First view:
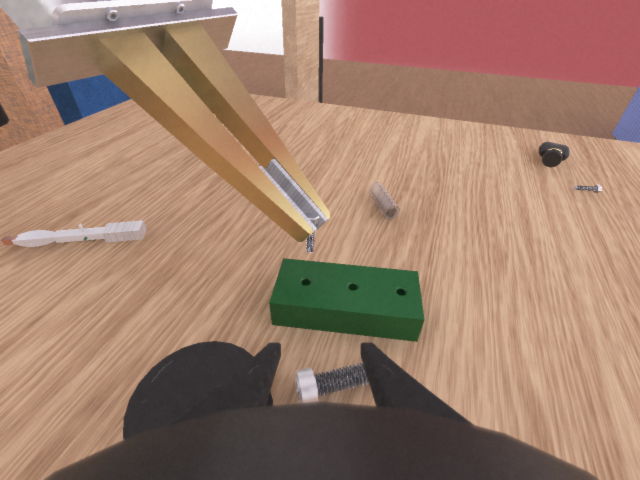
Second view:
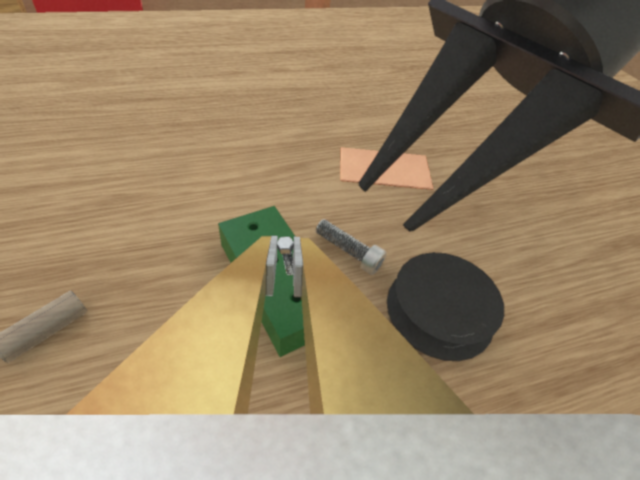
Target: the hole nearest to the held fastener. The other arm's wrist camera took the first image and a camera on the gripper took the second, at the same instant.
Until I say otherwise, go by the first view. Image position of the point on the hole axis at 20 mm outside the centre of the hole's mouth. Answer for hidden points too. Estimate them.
(305, 253)
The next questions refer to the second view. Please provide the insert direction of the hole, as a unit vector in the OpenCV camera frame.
[-0.09, 0.66, 0.74]
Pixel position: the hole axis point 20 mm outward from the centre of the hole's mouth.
(298, 271)
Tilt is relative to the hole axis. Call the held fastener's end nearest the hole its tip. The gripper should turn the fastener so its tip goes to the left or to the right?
So the tip goes to the left.
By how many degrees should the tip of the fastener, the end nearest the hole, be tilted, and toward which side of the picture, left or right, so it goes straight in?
8° to the left
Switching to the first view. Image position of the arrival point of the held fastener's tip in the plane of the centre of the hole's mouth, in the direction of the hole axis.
(309, 277)
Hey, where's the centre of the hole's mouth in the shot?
(306, 281)
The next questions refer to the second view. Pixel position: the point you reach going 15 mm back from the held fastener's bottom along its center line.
(286, 250)
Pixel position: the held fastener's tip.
(290, 271)
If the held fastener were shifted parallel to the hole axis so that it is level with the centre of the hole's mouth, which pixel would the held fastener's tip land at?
(289, 296)
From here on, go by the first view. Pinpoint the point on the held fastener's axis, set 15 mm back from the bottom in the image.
(311, 224)
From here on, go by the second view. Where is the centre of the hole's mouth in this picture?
(296, 297)
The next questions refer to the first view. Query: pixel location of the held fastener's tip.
(309, 250)
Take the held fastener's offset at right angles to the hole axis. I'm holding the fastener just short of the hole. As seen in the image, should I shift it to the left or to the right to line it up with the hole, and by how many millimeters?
To the left, 2 mm
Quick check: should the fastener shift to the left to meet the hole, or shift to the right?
It should shift to the left.
